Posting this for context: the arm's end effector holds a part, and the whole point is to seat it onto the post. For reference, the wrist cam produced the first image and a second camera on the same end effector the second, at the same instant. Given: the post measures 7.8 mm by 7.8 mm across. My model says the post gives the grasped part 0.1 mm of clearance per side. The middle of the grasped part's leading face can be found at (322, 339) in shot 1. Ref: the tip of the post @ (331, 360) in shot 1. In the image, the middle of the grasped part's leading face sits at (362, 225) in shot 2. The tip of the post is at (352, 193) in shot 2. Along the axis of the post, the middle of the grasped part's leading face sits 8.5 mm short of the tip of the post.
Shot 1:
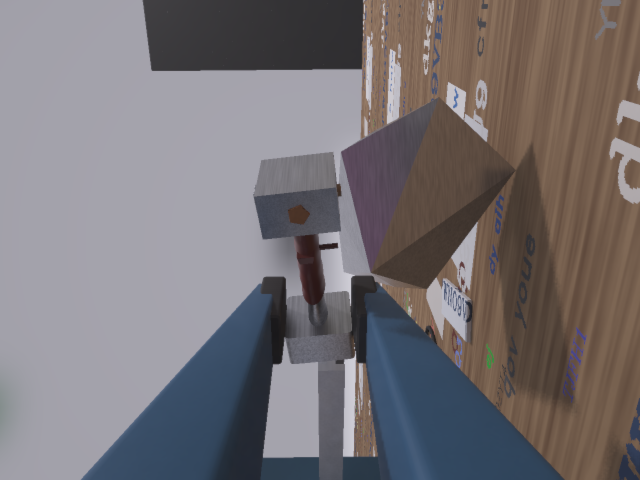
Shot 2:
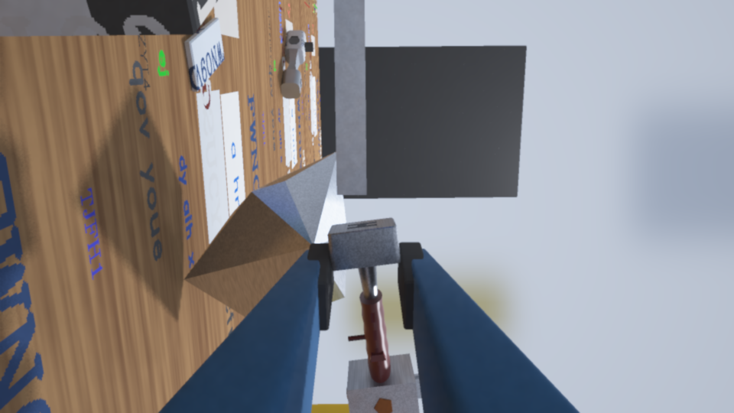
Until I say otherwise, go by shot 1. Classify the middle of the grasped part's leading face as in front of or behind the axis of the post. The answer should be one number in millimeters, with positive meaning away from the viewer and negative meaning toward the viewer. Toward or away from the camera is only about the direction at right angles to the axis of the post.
-0.3
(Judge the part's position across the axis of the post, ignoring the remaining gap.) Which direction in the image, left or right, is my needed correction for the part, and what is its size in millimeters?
Right, 2.6 mm
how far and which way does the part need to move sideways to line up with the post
2.6 mm right
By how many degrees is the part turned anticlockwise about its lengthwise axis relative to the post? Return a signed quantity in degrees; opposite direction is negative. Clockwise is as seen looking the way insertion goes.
0.0
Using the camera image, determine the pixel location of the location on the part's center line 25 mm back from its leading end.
(310, 267)
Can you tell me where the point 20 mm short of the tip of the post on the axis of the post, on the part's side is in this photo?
(331, 307)
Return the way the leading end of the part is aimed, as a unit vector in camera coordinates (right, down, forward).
[0.12, 0.84, 0.52]
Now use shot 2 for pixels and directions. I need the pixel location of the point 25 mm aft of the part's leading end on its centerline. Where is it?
(373, 314)
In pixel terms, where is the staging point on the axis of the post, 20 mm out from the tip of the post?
(352, 267)
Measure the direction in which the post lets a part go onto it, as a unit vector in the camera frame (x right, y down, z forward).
[-0.01, -0.99, -0.10]
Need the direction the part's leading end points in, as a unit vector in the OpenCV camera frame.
[-0.12, -0.99, -0.10]
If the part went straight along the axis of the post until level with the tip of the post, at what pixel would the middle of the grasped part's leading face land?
(361, 193)
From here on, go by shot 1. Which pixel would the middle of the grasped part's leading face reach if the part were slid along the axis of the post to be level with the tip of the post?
(322, 361)
